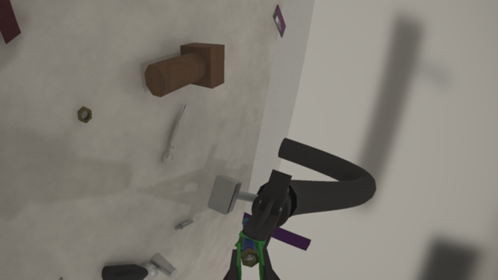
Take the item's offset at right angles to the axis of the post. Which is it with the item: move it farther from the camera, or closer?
Move it farther from the camera, 11.5 mm.
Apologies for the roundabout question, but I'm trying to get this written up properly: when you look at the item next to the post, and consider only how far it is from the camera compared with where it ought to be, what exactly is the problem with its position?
It's too close to the camera
